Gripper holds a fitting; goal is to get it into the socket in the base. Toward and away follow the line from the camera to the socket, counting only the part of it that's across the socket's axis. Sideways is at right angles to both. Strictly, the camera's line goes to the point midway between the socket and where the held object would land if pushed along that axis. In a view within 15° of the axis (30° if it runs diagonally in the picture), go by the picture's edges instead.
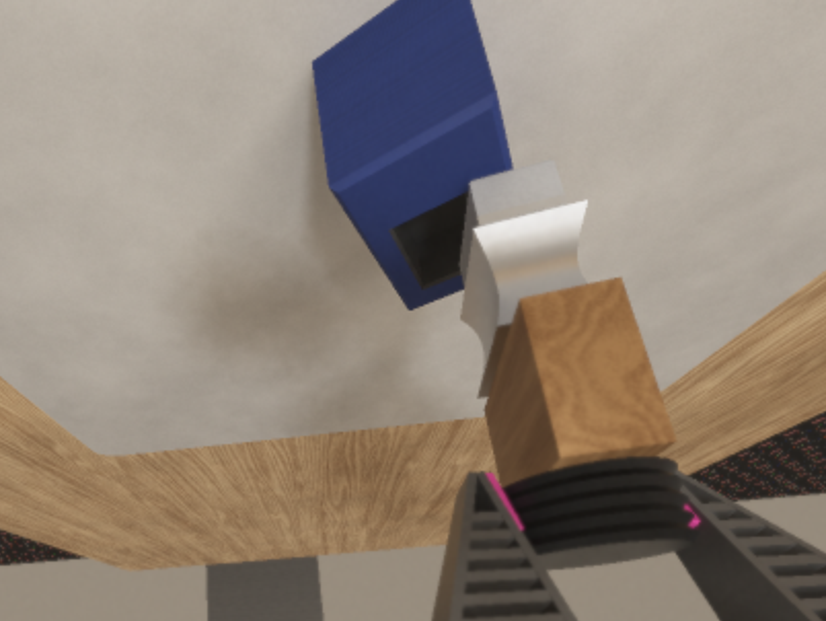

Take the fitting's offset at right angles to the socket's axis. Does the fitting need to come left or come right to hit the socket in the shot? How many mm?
Left, 16.3 mm
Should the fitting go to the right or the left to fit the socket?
It should go to the left.
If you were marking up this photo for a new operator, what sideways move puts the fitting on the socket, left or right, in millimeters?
Left, 16.3 mm
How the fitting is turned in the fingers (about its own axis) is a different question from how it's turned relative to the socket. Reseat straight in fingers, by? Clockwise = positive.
+21.0°
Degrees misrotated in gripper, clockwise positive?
-21.0°
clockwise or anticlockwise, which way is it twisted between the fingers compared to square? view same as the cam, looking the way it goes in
anticlockwise
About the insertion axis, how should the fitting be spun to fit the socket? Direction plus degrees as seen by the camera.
CCW 17.4°
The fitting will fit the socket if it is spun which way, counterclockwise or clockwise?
counterclockwise
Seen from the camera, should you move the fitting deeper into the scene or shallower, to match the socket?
Deeper
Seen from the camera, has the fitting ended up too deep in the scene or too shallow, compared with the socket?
Too shallow
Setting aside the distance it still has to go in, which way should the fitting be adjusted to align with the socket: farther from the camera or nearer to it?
Farther
